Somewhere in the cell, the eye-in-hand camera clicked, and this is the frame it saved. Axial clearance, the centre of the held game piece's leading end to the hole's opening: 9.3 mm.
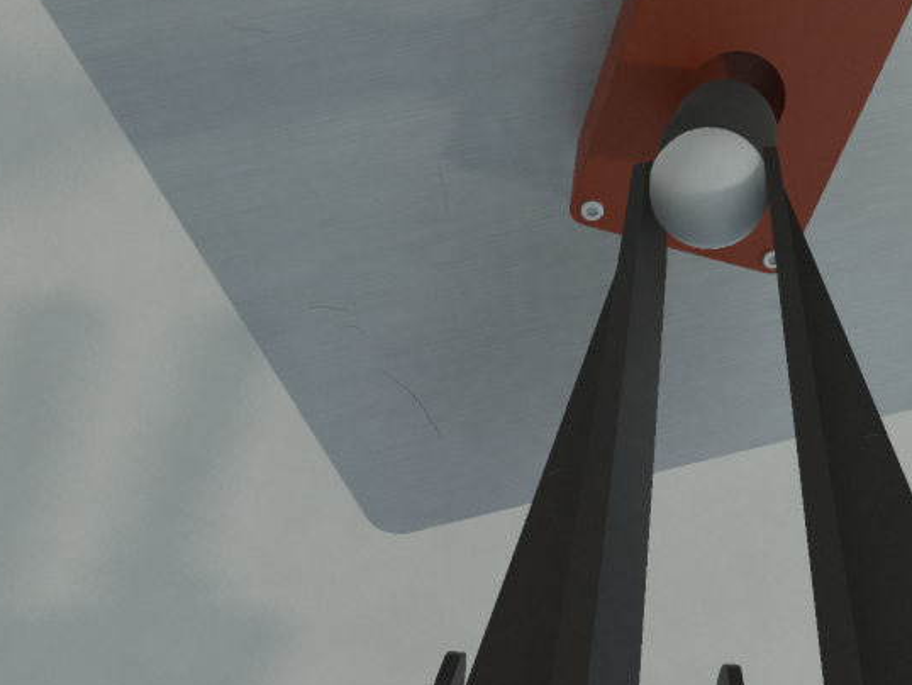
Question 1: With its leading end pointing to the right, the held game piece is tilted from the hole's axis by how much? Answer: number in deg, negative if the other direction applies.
+7
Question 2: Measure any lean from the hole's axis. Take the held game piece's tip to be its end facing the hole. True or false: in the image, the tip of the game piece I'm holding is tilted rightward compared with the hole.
True
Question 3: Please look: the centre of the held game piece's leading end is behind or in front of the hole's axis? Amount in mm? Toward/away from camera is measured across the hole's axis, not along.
behind, 2.6 mm
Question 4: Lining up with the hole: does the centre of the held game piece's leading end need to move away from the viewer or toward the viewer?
toward
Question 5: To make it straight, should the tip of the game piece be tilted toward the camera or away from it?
The tip should be tilted 12° toward the camera.
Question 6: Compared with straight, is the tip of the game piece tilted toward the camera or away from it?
The tip is tilted 12° away from the camera.
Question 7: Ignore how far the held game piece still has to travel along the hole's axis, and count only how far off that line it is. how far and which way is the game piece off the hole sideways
4.7 mm left
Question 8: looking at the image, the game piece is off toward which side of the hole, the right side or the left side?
the left side
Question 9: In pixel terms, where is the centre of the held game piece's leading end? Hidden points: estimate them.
(725, 130)
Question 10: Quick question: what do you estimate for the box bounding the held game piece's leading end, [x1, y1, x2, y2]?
[676, 81, 774, 177]
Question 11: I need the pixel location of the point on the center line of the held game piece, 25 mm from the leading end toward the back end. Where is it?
(717, 159)
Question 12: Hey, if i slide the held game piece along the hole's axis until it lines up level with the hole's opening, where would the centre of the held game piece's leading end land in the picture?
(720, 116)
